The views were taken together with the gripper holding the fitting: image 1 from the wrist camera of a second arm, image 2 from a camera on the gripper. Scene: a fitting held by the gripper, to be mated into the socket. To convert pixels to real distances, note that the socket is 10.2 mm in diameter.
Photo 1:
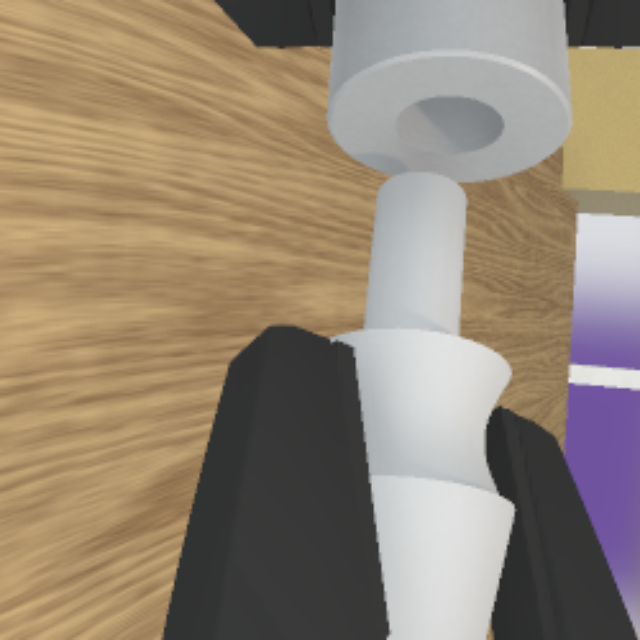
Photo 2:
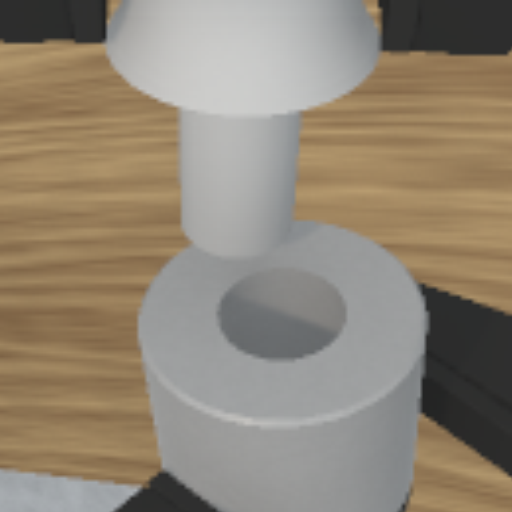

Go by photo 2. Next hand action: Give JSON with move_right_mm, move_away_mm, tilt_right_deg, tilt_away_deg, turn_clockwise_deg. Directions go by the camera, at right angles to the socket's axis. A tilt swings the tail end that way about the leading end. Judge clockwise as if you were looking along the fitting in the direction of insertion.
{"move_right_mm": 3.1, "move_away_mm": -7.3, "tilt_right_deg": -5, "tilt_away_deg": 0, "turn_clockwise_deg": 0}
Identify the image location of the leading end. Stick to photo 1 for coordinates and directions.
[422, 194]
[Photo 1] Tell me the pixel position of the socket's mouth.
[449, 126]
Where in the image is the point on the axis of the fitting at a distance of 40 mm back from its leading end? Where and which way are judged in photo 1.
[392, 593]
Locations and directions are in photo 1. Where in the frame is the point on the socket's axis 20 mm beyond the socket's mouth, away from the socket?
[449, 318]
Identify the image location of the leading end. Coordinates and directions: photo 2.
[236, 222]
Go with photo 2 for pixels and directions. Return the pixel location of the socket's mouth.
[282, 312]
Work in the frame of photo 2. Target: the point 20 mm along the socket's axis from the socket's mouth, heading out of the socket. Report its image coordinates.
[272, 123]
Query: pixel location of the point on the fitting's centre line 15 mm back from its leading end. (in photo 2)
[241, 80]
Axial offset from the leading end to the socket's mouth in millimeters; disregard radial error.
3 mm
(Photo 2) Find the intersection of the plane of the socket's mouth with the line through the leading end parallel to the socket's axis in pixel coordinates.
[239, 251]
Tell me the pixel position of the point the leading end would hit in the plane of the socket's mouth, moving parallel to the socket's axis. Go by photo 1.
[422, 166]
